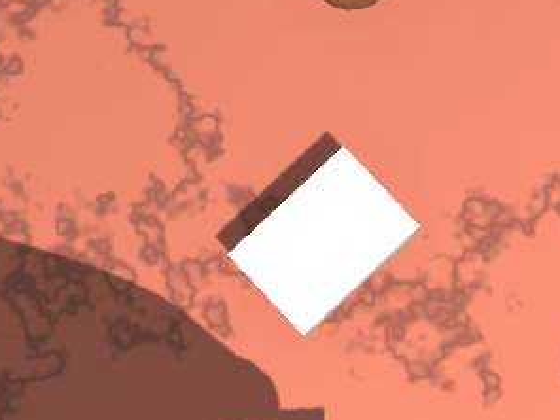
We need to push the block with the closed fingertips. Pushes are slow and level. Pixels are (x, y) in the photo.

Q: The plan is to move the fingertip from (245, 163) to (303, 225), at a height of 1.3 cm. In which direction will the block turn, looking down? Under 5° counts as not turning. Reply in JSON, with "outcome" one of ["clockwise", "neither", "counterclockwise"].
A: {"outcome": "neither"}
